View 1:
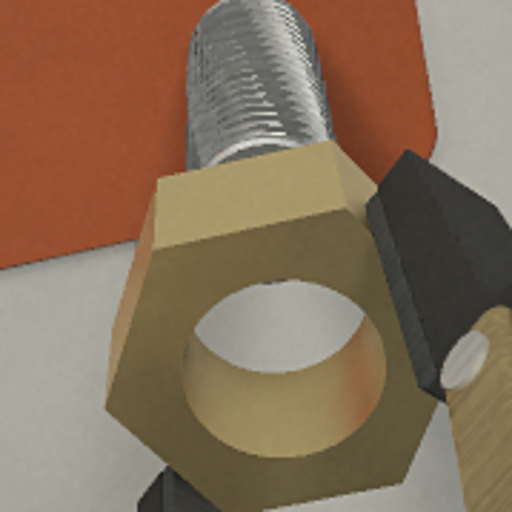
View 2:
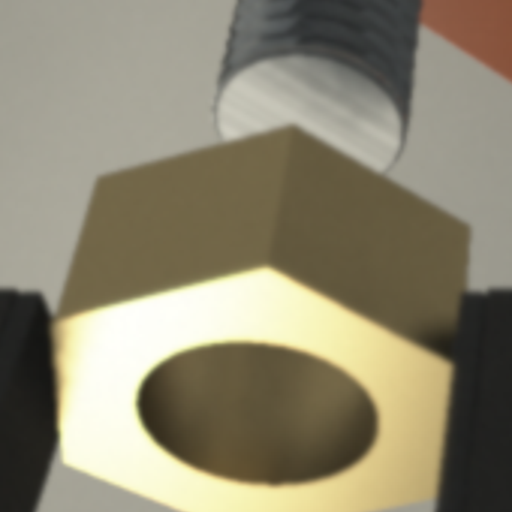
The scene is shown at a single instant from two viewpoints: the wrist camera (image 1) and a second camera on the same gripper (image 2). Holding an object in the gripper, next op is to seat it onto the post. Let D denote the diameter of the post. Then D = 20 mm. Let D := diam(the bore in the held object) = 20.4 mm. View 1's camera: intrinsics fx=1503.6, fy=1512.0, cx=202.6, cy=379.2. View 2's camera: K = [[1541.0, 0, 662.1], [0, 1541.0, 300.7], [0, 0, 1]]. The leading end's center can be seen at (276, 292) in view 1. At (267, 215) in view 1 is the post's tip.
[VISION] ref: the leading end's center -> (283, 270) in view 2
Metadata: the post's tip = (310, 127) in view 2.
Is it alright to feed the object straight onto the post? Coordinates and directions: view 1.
Yes. It's lined up and straight, so guide it straight on.
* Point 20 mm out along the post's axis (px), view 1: (275, 293)
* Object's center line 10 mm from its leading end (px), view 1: (280, 337)
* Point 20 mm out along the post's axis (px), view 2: (284, 272)
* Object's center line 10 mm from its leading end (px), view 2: (269, 353)
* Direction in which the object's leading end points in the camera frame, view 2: [-0.04, -0.74, 0.67]
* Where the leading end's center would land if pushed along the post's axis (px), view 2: (309, 127)
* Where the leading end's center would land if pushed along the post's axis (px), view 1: (268, 214)
